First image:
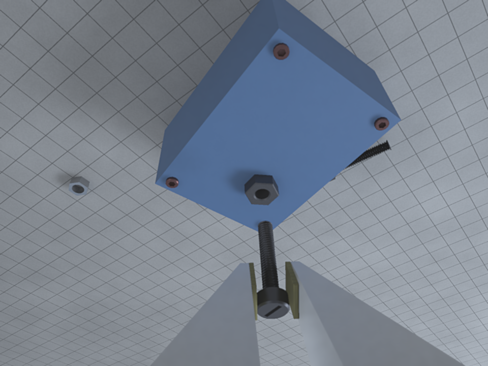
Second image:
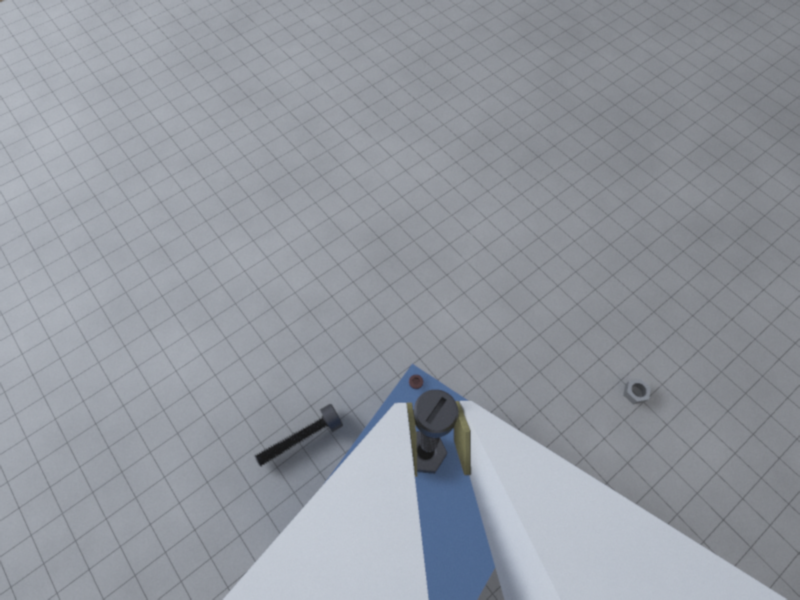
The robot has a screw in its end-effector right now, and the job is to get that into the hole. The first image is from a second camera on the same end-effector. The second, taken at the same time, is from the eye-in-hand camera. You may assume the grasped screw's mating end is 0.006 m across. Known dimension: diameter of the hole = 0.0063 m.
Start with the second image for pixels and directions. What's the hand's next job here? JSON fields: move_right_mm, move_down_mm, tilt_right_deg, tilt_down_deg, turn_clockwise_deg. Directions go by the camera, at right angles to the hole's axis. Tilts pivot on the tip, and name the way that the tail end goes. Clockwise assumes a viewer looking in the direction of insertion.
{"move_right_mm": -0.1, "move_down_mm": -1.1, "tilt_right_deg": 0, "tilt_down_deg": 0, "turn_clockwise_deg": 0}
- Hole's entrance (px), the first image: (262, 194)
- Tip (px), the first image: (265, 225)
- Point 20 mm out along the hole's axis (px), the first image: (265, 230)
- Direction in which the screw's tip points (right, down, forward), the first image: [-0.03, -0.68, 0.73]
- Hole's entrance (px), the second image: (426, 450)
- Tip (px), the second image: (428, 442)
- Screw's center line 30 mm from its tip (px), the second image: (434, 418)
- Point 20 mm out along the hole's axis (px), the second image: (428, 437)
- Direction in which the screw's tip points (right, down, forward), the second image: [0.00, 0.45, 0.89]
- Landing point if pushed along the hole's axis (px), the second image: (426, 453)
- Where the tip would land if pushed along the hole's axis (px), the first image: (262, 193)
